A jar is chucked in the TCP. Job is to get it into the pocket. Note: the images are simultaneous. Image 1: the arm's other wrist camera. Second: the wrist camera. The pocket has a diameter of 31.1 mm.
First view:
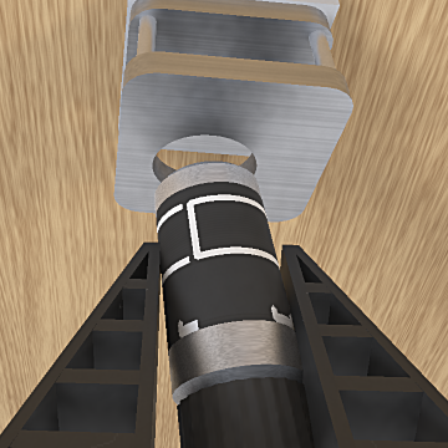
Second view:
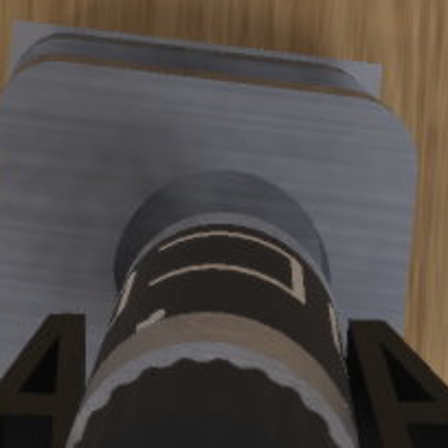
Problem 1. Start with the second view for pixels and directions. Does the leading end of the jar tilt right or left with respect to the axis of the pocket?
Right
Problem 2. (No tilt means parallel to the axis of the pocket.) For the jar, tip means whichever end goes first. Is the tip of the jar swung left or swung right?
It's swung right.
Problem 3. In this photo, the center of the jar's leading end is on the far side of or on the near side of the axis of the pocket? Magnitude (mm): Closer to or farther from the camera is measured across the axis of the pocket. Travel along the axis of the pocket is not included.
2.4 mm to the far side
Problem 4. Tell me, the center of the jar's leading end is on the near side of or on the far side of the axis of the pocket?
Far side
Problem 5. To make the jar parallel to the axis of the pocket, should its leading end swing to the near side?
Yes
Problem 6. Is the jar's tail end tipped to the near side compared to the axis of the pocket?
Yes
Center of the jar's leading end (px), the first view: (205, 187)
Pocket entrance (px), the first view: (204, 167)
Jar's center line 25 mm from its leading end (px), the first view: (220, 276)
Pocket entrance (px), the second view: (221, 280)
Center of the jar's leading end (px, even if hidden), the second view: (227, 319)
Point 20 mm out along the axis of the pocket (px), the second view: (234, 332)
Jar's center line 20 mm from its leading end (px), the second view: (222, 378)
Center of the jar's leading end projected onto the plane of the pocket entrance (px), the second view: (222, 298)
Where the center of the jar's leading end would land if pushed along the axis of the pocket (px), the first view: (204, 162)
